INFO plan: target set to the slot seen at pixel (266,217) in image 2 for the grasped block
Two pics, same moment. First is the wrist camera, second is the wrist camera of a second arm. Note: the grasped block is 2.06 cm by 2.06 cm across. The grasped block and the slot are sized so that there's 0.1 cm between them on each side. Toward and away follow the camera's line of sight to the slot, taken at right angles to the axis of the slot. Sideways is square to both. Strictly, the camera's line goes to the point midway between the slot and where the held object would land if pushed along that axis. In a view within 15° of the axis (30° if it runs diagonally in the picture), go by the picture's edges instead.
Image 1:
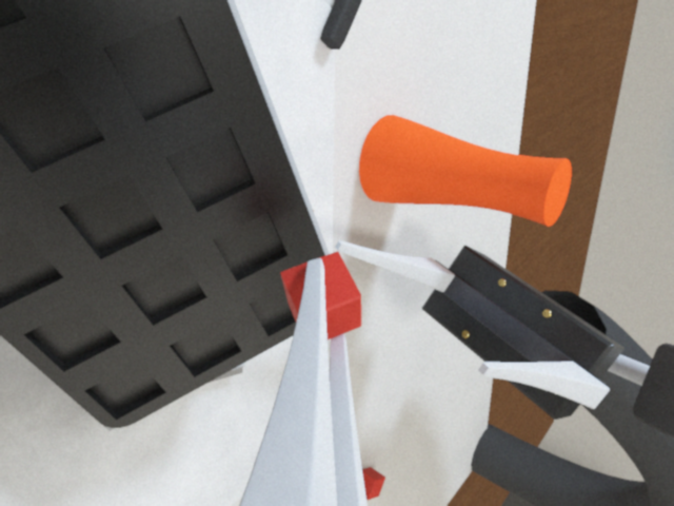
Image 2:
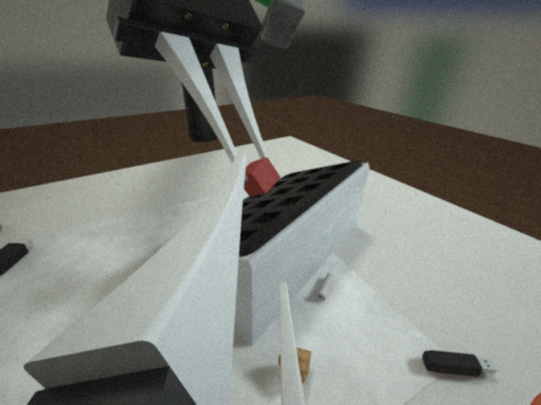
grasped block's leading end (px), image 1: [311, 277]
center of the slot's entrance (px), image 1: [252, 247]
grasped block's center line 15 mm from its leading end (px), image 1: [328, 311]
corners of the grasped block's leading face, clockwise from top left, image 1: [282, 271], [335, 251], [338, 282], [289, 300]
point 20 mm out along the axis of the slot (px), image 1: [268, 277]
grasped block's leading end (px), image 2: [265, 187]
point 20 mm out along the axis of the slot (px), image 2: [258, 195]
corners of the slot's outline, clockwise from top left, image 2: [248, 223], [265, 212], [284, 210], [268, 222]
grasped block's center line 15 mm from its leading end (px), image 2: [254, 172]
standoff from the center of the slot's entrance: 27 mm
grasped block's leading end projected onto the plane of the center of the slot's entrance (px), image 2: [275, 218]
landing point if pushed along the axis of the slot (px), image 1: [286, 238]

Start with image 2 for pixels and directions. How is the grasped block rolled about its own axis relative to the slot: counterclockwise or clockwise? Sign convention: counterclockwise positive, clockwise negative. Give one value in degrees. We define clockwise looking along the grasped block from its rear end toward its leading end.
-6

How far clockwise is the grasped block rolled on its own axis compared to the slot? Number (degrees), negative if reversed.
6

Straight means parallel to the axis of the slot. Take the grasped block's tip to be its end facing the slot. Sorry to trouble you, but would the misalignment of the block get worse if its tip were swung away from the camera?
Yes

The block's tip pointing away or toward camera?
away

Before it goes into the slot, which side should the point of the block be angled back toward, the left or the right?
It should be angled back toward the left.

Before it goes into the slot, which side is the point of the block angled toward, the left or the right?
It's angled toward the right.

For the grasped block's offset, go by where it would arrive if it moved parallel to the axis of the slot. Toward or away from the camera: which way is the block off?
Toward the camera
